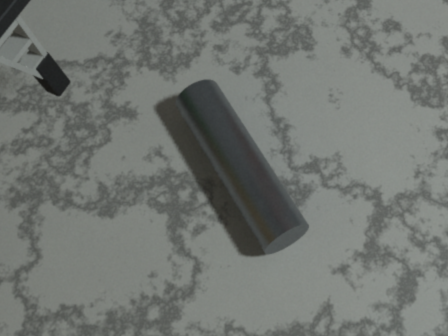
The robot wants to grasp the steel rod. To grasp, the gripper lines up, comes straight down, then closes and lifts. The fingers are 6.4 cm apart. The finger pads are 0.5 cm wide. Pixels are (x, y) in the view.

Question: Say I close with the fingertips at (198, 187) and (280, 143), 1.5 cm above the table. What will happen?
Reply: It's held firmly, and lifts cleanly.
